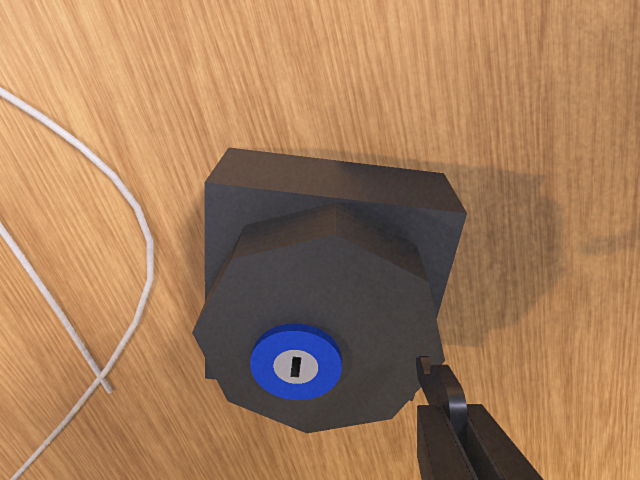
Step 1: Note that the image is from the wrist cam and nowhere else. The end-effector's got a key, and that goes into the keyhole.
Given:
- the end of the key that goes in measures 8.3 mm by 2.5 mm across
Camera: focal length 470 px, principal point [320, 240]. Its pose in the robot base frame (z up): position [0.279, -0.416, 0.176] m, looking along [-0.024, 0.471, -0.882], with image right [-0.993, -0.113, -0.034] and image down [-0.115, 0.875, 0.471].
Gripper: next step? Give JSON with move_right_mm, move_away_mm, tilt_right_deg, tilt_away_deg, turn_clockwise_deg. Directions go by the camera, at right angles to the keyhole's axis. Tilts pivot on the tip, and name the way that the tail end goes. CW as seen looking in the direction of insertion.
{"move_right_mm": -37.5, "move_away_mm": 10.1, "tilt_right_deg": -2, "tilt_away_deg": 19, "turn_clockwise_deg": 9}

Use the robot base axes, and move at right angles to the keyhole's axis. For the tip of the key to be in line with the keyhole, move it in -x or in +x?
+x

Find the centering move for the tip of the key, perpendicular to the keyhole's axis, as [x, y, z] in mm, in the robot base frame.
[35.0, 16.7, 0.0]

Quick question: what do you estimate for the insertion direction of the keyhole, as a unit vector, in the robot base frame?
[0.00, 0.00, -1.00]

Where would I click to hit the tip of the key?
[420, 361]

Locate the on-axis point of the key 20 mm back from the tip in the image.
[436, 394]

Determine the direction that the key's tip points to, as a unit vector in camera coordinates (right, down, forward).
[0.01, -0.15, 0.99]

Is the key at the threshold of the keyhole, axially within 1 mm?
No

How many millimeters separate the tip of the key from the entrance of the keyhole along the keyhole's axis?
10.0 mm

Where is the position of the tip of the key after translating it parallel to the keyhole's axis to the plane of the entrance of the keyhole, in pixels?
[415, 338]
